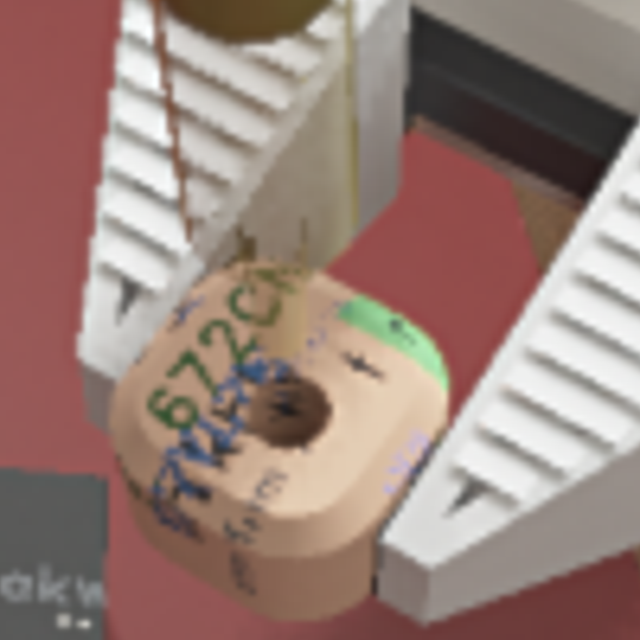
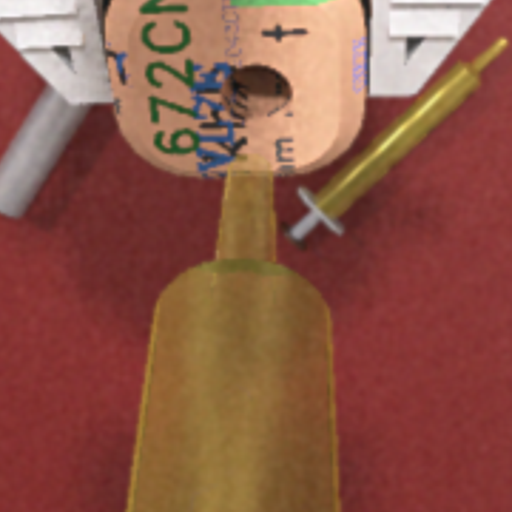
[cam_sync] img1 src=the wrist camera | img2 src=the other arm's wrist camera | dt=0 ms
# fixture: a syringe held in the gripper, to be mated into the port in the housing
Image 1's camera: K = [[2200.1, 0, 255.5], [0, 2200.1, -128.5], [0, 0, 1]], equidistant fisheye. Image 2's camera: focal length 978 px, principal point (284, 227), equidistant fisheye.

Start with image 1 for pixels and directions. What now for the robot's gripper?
It's lined up and straight, so guide it straight in.
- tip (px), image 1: (279, 339)
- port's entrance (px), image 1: (289, 411)
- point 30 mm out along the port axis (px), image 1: (269, 209)
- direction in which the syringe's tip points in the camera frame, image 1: [0.05, 0.65, 0.76]
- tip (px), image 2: (250, 171)
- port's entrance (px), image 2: (256, 96)
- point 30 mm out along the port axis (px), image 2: (243, 326)
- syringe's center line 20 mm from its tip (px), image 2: (241, 346)
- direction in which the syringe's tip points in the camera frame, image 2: [0.00, -0.62, 0.79]
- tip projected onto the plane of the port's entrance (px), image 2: (254, 96)
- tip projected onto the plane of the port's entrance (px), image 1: (287, 411)

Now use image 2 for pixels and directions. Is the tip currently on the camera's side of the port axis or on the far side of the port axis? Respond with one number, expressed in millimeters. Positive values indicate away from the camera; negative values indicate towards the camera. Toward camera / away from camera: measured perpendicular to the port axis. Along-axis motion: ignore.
0
